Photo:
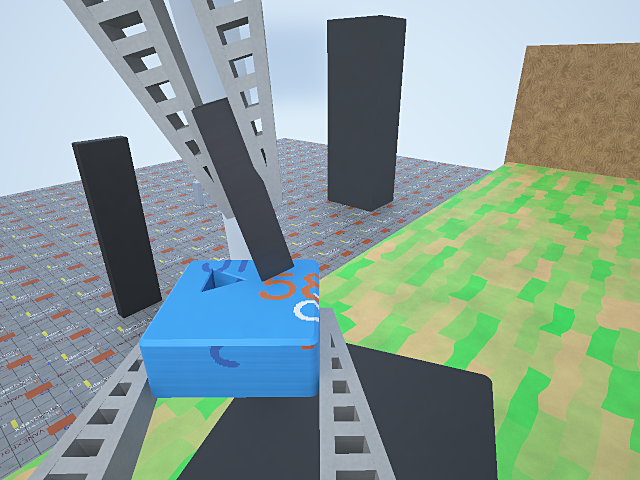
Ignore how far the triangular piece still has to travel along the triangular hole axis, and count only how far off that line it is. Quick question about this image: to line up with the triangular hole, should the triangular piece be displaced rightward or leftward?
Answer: It should be displaced leftward.

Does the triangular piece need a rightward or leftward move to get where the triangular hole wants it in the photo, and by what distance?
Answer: Leftward, 15 mm

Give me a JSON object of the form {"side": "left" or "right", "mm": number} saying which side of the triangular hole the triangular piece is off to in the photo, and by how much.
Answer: {"side": "right", "mm": 15}

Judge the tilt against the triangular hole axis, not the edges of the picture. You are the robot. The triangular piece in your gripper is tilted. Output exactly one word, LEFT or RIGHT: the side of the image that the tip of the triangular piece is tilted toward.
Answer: RIGHT

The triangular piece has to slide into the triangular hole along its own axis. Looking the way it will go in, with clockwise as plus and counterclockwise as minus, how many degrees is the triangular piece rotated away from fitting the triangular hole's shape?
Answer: +6°

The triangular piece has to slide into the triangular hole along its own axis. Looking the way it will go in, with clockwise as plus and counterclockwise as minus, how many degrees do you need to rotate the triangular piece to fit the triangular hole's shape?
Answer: -6°

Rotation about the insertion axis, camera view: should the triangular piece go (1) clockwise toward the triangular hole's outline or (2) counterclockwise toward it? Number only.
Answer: 2
